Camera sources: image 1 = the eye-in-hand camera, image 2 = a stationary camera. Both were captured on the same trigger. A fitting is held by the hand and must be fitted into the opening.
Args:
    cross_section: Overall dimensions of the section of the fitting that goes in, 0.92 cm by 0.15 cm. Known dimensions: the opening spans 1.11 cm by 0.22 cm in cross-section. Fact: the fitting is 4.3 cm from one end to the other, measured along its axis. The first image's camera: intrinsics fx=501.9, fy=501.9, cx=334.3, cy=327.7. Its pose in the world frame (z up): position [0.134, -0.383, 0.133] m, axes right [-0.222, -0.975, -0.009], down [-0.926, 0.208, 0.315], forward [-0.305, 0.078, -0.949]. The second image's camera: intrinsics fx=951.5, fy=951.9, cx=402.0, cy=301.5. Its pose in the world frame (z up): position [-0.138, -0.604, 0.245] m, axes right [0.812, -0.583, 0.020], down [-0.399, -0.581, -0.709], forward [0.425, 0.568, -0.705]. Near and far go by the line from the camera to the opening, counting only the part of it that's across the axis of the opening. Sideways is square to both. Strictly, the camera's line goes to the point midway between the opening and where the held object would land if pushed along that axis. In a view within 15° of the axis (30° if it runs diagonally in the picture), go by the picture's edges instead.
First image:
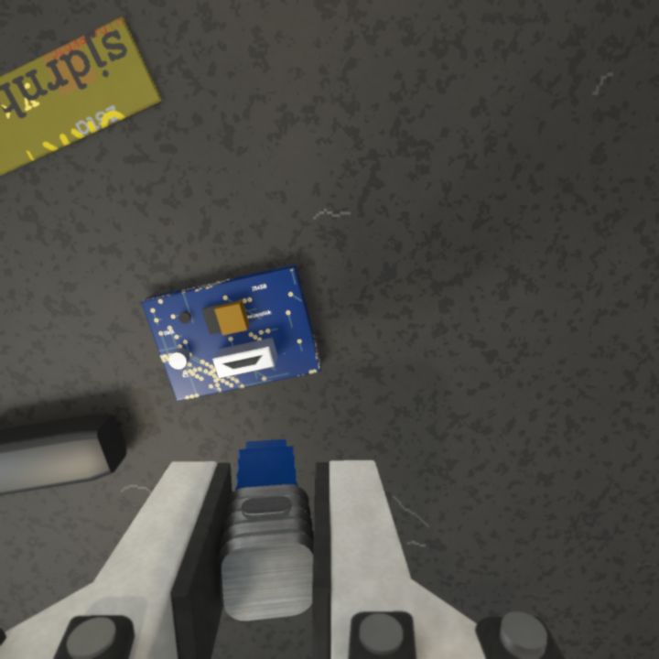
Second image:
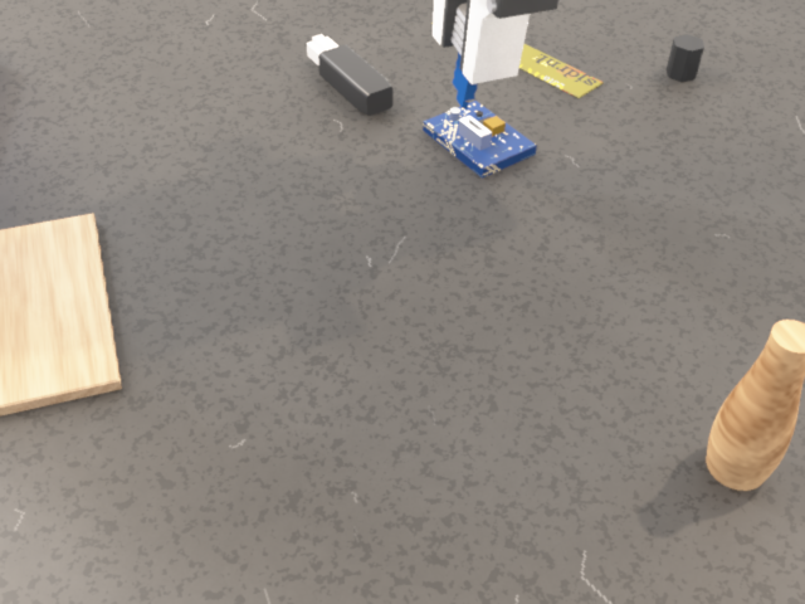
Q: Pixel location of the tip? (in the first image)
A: [266, 443]

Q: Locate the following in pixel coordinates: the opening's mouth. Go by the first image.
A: [243, 363]

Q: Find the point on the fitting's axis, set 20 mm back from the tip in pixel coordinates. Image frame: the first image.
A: [267, 493]

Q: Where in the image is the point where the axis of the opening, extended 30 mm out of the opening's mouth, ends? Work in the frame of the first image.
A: [216, 420]

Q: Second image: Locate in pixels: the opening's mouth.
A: [475, 125]

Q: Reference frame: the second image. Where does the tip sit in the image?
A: [460, 103]

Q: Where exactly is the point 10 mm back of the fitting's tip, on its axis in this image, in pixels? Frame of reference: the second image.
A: [464, 83]

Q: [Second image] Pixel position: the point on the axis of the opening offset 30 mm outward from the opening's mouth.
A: [481, 62]

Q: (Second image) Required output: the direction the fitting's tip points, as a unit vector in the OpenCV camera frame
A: [-0.12, 0.61, 0.78]

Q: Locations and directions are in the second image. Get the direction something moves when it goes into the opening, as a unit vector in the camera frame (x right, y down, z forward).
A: [-0.02, 0.71, 0.70]

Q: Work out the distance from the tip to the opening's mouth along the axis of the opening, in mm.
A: 18.6

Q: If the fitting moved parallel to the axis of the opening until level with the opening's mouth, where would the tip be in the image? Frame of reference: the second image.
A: [457, 141]

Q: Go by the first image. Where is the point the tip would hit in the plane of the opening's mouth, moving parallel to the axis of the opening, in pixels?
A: [275, 405]

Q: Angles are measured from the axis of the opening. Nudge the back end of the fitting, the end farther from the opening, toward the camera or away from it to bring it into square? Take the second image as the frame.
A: Away from it

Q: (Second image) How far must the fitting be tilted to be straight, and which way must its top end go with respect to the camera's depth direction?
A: 6 degrees, top end away from the camera

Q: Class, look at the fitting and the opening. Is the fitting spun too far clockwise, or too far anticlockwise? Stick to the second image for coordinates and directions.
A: clockwise

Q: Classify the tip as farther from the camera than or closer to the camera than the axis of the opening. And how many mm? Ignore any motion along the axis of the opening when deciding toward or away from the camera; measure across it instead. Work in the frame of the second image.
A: 12.8 mm closer

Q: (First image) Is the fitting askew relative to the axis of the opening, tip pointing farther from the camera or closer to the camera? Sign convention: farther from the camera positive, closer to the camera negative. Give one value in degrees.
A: 5
